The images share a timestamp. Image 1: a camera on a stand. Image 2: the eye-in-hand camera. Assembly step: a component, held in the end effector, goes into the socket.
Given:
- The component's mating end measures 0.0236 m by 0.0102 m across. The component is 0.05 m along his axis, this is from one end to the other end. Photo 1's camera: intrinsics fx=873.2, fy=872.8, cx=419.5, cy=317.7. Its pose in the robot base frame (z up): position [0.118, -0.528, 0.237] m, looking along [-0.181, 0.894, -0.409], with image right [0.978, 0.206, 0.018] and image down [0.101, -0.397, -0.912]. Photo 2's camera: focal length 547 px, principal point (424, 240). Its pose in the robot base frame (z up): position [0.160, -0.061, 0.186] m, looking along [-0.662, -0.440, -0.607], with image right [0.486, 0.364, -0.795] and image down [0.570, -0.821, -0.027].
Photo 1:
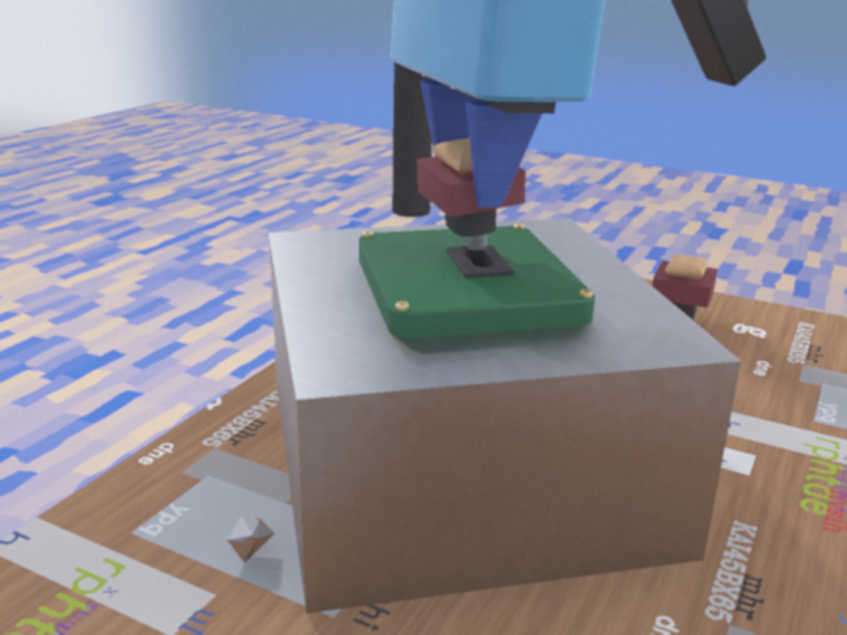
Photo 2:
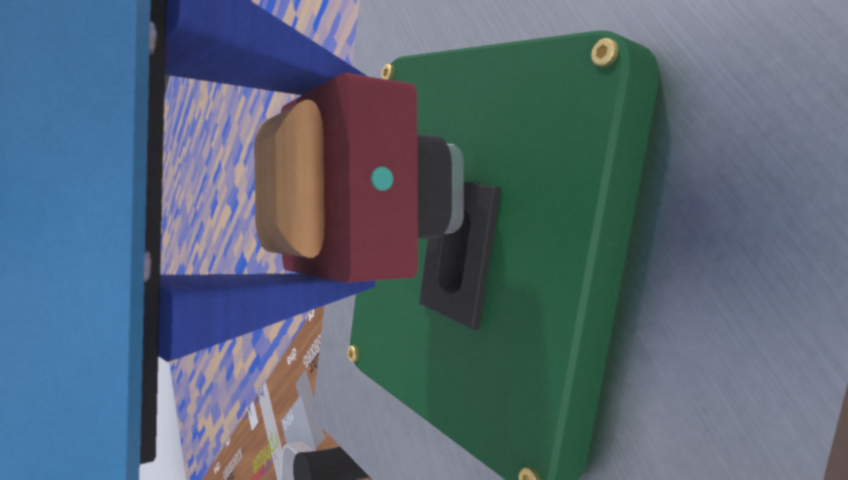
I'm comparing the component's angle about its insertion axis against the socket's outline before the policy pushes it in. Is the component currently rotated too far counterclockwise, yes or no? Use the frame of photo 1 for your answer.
Yes.

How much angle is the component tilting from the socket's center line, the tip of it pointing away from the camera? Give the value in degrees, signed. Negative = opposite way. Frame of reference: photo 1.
4

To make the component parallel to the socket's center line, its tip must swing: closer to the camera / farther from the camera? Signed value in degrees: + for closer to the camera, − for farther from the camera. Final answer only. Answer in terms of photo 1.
4

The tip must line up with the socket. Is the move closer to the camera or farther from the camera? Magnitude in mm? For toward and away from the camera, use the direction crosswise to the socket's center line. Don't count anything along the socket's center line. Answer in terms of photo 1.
15.9 mm closer

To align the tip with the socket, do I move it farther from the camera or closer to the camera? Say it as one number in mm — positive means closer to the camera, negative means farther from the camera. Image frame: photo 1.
15.9

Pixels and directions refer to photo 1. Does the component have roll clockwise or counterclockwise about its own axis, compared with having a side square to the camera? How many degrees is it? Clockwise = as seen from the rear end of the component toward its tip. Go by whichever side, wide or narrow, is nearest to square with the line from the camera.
24° counterclockwise

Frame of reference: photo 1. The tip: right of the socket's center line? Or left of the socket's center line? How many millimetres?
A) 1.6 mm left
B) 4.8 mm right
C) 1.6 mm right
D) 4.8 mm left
D

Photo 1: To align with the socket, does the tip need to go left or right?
Right

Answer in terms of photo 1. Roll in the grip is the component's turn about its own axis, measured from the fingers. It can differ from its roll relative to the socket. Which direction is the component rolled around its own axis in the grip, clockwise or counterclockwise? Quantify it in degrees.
0°
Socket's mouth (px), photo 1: (479, 258)
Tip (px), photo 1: (470, 241)
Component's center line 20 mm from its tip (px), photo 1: (470, 204)
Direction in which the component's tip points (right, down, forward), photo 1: [0.03, 0.88, 0.48]
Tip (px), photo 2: (452, 189)
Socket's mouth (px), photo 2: (452, 250)
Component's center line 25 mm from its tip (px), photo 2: (369, 186)
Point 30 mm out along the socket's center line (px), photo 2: (358, 248)
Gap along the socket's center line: 3.1 mm
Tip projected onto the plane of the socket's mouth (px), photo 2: (461, 189)
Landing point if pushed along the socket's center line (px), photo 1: (470, 247)
